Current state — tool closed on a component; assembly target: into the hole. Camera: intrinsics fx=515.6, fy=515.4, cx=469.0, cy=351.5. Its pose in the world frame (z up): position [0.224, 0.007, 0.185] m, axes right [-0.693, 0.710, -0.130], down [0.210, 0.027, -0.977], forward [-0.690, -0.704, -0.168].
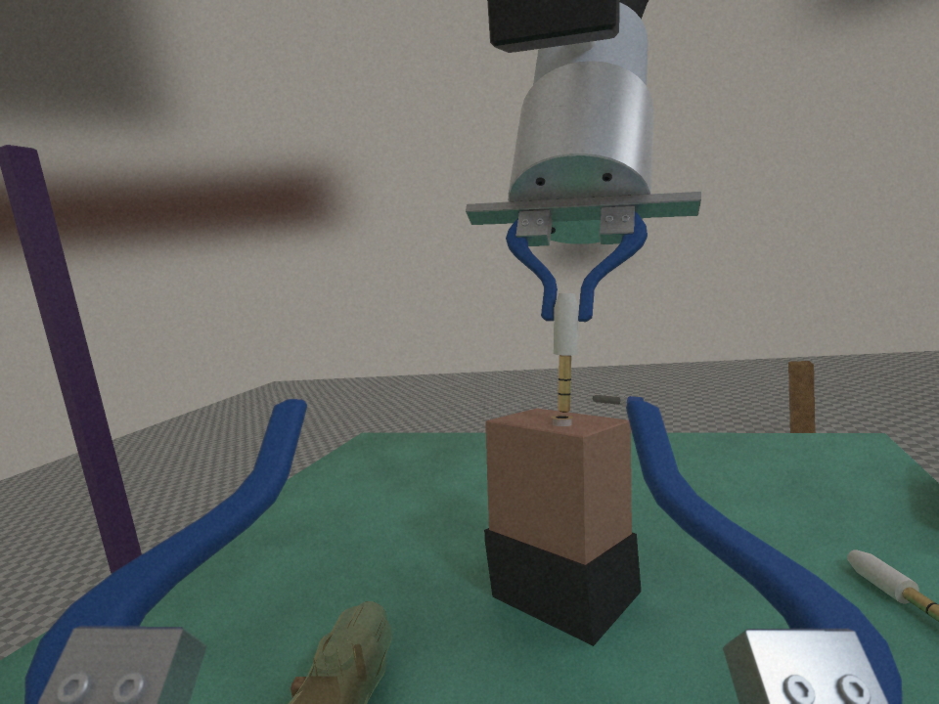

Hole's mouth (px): (562, 417)
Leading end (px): (564, 411)
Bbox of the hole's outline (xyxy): [555, 416, 568, 418]
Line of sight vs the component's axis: 77°
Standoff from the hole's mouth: 2 mm
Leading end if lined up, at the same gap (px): (561, 412)
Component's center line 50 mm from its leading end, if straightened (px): (562, 314)
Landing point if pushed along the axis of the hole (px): (564, 415)
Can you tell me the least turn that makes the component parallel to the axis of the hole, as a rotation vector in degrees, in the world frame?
[3, -1, 0]
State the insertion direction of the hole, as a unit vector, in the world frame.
[0.14, 0.00, -0.99]
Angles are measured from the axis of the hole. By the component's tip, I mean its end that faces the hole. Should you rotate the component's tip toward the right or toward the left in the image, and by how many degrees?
Toward the right, 2°
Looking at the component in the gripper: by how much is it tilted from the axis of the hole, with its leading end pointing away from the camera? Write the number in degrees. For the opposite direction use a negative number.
+3
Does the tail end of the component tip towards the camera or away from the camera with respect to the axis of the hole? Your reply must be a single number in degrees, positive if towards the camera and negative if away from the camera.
+3
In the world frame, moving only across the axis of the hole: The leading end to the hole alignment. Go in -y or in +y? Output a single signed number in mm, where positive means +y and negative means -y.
+1
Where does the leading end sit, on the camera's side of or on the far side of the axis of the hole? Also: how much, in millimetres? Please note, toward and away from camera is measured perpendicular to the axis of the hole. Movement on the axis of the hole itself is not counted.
Unclear from this view: probably between 1 mm to the camera's side and 10 mm to the far side. A closer look or another angle would help.
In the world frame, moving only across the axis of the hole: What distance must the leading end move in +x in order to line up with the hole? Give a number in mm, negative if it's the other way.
+4
